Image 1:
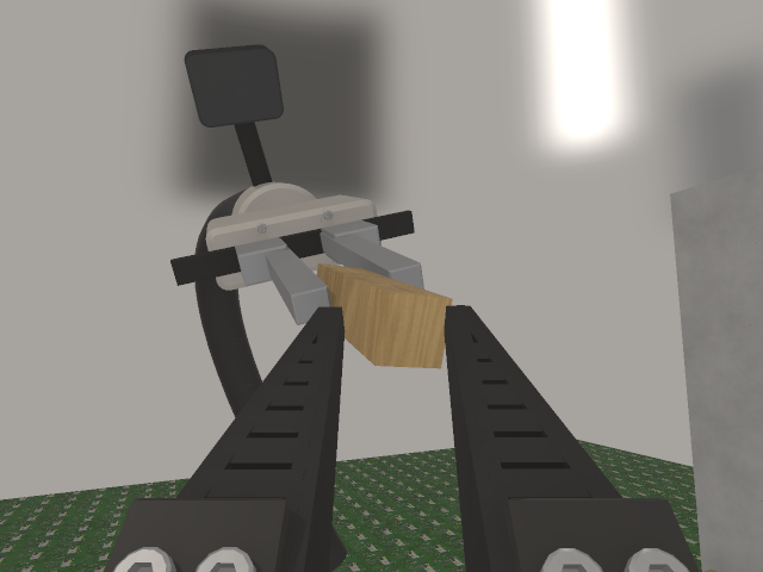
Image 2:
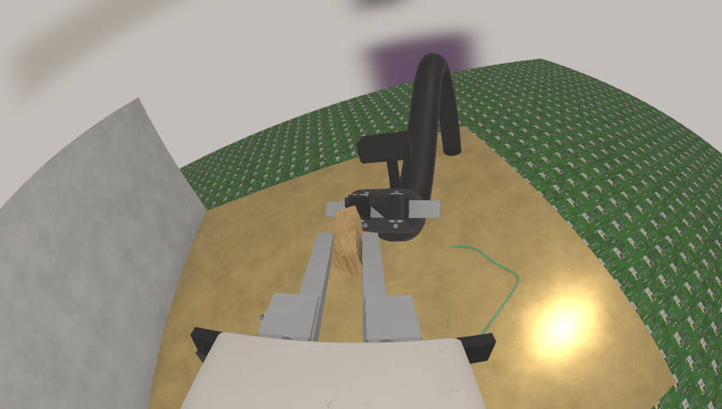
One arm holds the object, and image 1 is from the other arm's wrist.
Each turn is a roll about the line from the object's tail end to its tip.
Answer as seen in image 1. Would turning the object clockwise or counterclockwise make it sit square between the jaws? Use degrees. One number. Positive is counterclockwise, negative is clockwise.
20

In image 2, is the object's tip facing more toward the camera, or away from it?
Away

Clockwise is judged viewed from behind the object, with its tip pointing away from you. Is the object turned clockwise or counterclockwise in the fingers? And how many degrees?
20 degrees counterclockwise

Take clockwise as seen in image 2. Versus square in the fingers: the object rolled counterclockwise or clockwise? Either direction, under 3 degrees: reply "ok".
Counterclockwise

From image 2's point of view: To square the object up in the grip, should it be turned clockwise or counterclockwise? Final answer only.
Clockwise
